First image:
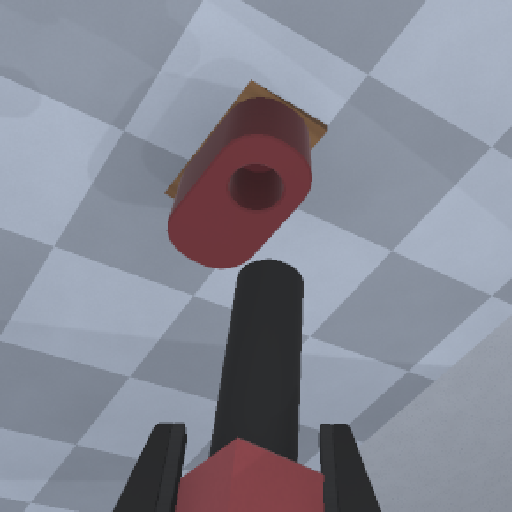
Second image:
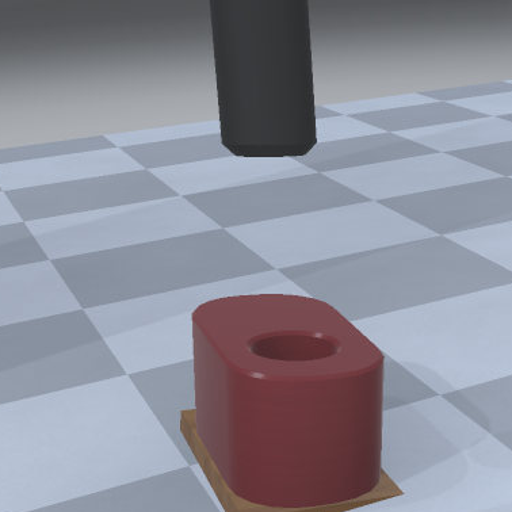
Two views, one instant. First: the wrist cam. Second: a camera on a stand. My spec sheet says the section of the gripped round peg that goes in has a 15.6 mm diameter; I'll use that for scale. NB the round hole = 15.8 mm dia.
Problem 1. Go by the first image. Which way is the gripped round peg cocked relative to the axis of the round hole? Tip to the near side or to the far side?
near side

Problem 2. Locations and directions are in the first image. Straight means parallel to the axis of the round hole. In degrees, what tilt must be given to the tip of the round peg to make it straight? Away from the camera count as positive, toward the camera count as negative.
+7°

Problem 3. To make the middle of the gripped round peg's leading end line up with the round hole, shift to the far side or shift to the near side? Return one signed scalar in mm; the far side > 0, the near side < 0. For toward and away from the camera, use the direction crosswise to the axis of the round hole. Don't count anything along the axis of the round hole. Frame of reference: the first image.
-0.5

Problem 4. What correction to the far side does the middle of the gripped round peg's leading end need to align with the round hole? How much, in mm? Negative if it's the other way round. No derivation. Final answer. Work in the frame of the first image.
-0.5

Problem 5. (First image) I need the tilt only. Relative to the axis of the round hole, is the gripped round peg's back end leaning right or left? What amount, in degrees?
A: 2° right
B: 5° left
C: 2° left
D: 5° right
C

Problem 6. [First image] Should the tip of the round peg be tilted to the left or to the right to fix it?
The tip should be tilted to the left.
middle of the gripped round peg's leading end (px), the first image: [270, 276]
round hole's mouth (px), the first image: [255, 188]
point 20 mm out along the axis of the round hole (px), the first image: [252, 232]
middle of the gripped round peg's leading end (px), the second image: [270, 155]
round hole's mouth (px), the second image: [294, 345]
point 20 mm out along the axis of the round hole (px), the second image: [294, 239]
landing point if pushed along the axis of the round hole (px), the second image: [272, 351]
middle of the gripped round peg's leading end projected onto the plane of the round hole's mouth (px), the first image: [273, 191]

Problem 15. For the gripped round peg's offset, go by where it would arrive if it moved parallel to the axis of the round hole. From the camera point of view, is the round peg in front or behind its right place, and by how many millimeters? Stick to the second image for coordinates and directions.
In front, 3.5 mm

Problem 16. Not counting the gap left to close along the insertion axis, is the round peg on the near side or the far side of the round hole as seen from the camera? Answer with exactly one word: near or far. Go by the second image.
near
